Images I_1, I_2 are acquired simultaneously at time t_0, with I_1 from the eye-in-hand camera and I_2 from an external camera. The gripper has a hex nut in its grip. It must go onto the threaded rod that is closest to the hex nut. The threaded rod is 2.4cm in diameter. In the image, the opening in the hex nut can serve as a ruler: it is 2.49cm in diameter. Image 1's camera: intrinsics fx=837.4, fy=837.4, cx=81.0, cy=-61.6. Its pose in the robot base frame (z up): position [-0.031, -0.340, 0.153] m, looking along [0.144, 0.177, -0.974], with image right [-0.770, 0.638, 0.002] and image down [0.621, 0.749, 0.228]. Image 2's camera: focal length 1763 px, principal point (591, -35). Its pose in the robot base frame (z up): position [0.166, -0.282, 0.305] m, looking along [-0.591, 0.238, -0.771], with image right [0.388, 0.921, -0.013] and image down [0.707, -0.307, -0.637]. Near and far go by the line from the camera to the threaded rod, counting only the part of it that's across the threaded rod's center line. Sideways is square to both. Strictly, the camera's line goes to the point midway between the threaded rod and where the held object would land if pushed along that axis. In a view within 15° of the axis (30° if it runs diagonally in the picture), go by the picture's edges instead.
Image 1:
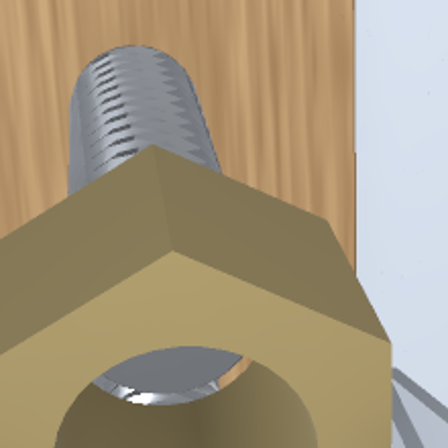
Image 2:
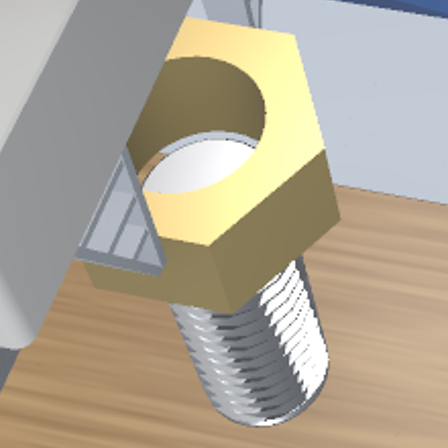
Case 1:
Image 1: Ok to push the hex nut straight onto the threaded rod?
Yes. It's lined up and straight, so slide it straight on.
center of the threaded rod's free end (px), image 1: (164, 314)
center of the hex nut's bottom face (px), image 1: (163, 315)
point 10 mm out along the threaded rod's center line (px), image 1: (174, 377)
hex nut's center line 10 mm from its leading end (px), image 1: (173, 378)
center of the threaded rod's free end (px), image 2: (208, 196)
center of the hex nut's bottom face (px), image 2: (207, 196)
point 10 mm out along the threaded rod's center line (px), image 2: (196, 161)
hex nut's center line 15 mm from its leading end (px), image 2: (189, 143)
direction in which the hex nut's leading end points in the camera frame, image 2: [0.01, 0.64, 0.77]
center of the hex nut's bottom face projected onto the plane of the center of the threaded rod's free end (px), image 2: (207, 197)
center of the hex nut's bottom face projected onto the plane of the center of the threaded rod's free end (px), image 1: (163, 314)
